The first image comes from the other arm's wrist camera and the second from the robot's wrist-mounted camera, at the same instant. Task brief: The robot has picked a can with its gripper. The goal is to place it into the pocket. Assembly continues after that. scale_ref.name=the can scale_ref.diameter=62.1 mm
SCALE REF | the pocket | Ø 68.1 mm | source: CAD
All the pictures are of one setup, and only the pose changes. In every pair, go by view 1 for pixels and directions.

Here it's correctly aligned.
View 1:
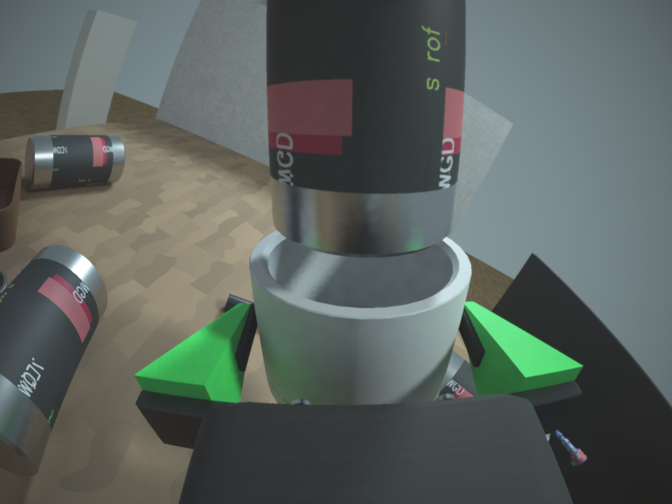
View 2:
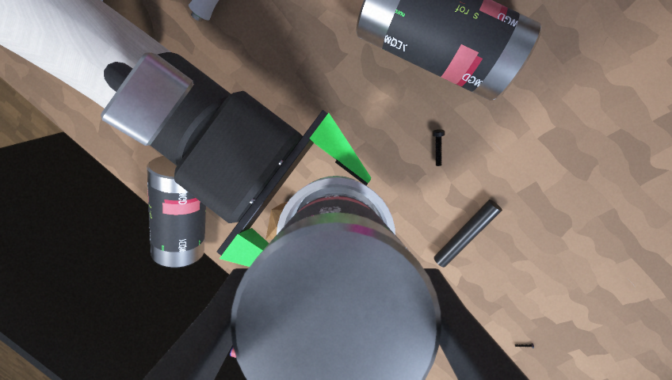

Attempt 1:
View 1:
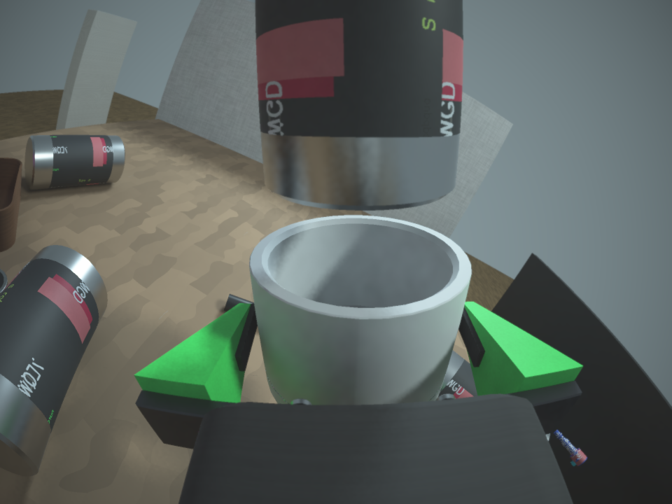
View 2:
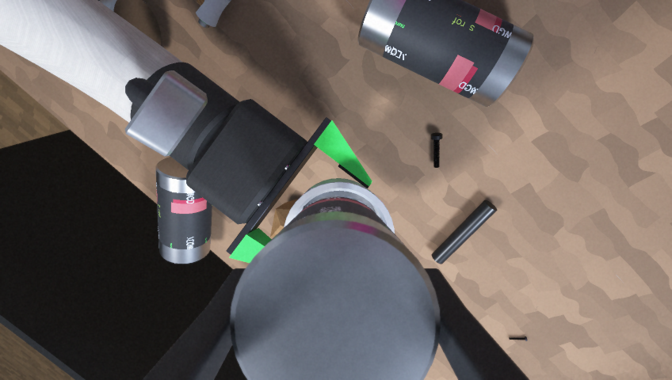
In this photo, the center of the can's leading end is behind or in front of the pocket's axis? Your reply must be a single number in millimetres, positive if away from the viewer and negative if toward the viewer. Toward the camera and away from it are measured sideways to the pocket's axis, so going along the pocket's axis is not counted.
-2
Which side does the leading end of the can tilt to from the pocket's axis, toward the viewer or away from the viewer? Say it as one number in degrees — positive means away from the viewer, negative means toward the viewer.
2
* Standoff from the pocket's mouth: 27 mm

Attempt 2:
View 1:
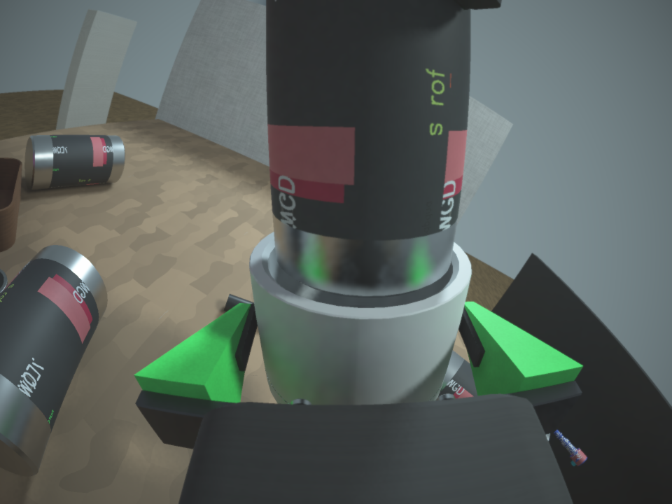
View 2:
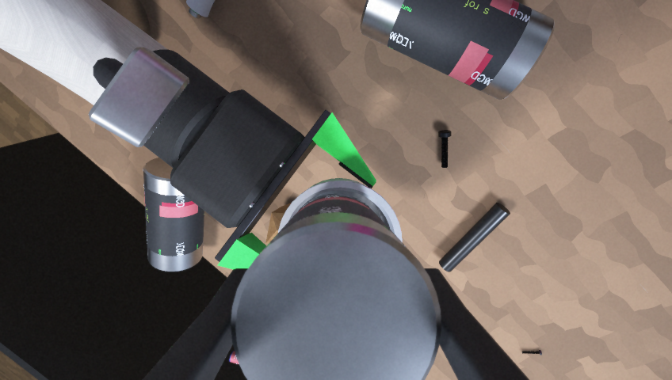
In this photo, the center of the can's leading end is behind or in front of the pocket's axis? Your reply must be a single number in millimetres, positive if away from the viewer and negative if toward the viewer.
-3
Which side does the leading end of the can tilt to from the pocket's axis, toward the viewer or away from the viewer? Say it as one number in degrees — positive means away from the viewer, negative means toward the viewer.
0
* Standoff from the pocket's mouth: 0 mm

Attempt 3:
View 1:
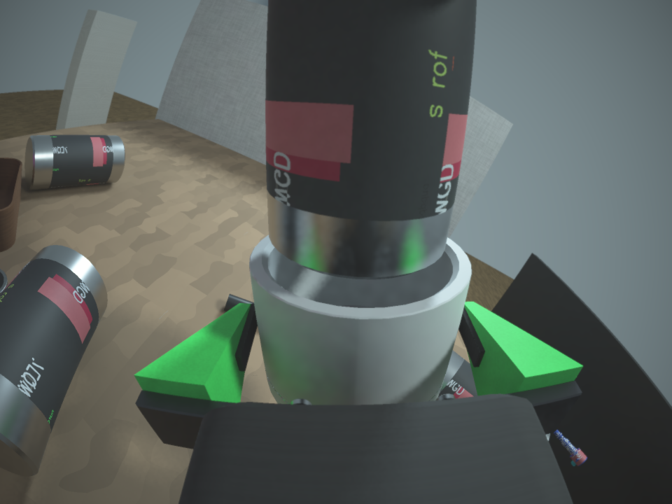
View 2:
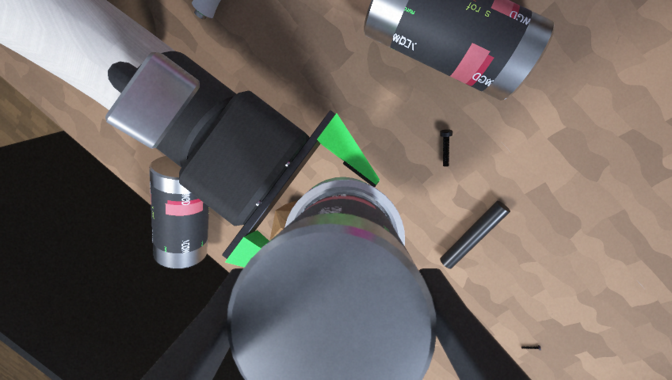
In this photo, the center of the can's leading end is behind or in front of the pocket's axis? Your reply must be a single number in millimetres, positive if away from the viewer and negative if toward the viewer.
-1
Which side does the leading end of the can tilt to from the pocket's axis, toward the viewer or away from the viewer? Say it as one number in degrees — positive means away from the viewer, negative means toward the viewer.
3
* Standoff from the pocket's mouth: 7 mm
